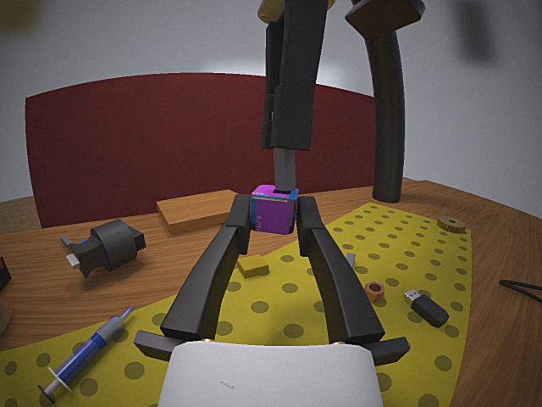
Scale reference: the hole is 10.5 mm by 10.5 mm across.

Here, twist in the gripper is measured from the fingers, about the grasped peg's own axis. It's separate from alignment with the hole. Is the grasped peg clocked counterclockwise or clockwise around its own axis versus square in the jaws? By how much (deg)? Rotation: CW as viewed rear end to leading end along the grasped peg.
Can't tell exactly from this view: somewhere between 10° counterclockwise and 40° counterclockwise. I'd look again from closer, or from another side.

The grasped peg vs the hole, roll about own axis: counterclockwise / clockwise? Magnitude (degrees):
Hard to tell from this view: probably between 36° clockwise and 6° clockwise. A closer look or another angle would help.

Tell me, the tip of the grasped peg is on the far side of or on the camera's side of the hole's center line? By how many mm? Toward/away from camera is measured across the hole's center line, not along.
Can't tell exactly from this view: somewhere between 3 mm to the camera's side and 7 mm to the far side. I'd look again from closer, or from another side.

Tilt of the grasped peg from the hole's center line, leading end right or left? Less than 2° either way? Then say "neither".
Right

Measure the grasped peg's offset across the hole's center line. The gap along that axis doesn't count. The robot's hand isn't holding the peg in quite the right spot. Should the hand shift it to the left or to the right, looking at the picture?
It should shift it to the left.

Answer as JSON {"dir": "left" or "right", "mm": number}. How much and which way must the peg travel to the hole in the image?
{"dir": "left", "mm": 2}

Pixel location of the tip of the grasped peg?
(285, 190)

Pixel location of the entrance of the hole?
(282, 191)

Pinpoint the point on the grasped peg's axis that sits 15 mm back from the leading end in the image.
(284, 164)

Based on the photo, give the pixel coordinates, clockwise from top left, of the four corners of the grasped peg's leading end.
(275, 190), (284, 188), (295, 189), (286, 191)

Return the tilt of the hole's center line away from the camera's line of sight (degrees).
75

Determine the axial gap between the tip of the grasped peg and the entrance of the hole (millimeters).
1

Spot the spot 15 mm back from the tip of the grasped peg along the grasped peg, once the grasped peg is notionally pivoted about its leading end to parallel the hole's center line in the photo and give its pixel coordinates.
(287, 164)

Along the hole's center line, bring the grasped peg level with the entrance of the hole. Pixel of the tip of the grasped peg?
(285, 192)
